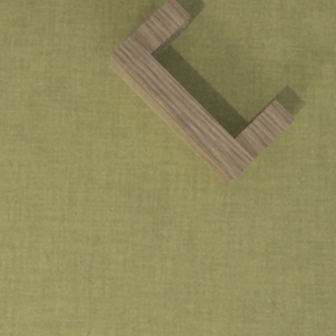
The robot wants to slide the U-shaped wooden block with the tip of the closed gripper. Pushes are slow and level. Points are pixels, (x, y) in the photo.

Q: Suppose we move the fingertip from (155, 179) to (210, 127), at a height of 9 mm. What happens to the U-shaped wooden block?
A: It slides, and turns counterclockwise by about 20° (seen from above).
